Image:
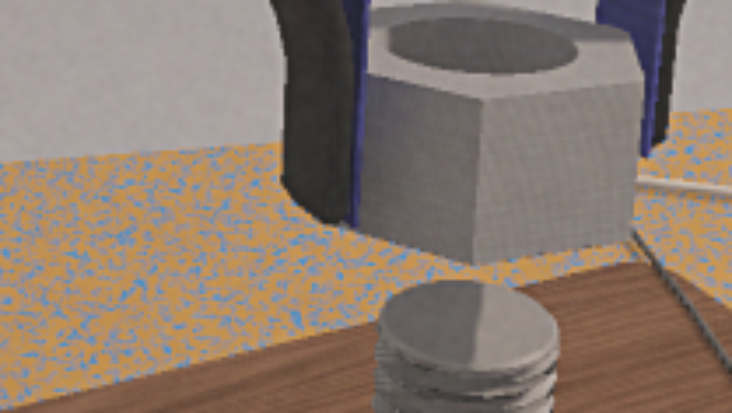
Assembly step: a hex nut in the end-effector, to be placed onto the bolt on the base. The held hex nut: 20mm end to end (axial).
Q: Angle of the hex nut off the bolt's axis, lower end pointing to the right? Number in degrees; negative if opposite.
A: 0
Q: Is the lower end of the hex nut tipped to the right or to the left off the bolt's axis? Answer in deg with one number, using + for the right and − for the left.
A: 0
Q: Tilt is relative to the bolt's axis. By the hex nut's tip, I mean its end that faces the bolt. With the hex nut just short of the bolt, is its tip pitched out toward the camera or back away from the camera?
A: Out toward the camera
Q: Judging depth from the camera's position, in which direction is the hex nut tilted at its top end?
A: Away from the camera's position
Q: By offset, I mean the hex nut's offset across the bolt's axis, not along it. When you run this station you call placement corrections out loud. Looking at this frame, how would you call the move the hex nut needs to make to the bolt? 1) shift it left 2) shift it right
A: 2
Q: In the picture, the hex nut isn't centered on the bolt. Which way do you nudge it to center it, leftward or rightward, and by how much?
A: Rightward, 1 mm
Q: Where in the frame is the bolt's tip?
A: (468, 319)
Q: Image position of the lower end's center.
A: (468, 199)
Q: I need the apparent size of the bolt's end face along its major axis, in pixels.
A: 171 px
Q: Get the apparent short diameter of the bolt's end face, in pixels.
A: 82 px
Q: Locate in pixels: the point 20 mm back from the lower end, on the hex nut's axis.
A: (478, 48)
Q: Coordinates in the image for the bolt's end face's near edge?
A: (465, 362)
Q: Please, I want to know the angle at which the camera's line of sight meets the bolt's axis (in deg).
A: 61°
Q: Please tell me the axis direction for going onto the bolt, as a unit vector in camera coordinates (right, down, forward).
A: [-0.02, 0.94, 0.34]
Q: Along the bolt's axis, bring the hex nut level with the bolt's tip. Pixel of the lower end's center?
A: (460, 312)
